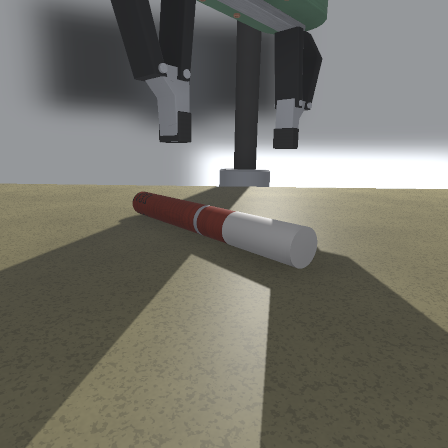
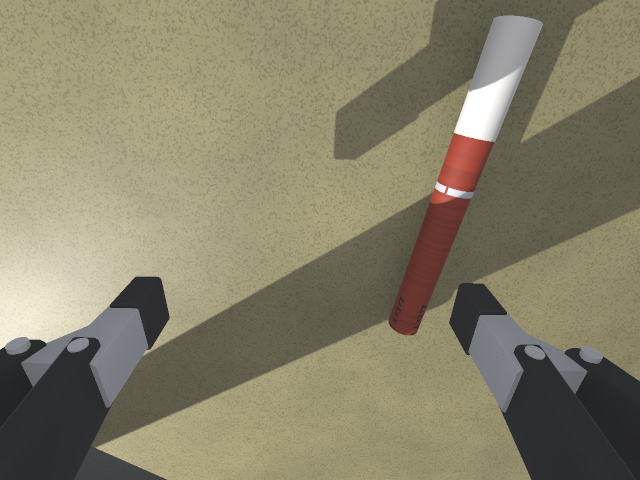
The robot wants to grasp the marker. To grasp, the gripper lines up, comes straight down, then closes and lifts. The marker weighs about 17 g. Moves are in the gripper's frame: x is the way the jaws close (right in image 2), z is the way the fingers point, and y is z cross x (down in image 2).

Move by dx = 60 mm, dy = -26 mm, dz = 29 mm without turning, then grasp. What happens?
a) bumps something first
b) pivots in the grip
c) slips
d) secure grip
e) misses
e
